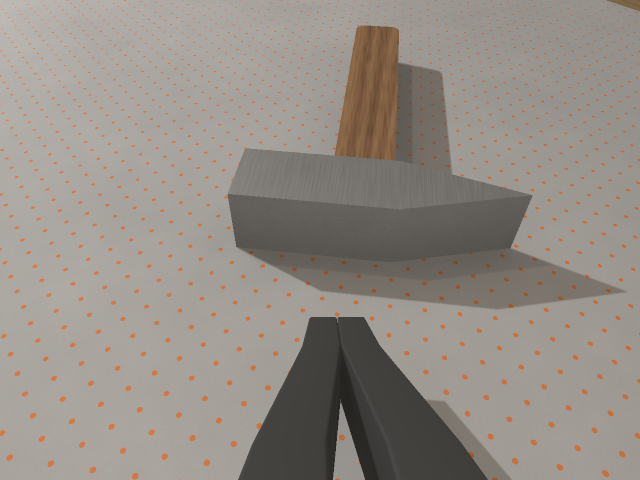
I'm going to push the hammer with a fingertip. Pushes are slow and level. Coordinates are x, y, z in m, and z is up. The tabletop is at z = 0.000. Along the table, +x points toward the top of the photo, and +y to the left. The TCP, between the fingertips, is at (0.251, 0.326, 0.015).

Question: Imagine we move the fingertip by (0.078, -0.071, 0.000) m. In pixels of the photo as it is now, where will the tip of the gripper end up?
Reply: (488, 195)

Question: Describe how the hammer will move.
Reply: It slides, and turns counterclockwise by about 20° (seen from above).

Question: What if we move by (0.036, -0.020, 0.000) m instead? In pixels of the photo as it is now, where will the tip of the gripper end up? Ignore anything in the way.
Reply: (384, 264)

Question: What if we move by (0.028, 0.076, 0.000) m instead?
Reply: (136, 277)
